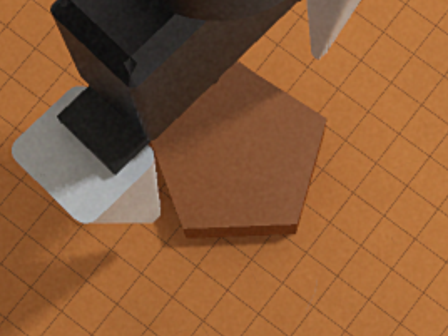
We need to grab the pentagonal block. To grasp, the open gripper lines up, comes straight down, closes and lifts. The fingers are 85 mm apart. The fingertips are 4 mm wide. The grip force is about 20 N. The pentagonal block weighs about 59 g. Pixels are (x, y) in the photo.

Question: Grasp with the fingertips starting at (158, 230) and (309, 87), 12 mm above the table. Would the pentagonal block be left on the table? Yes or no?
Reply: No
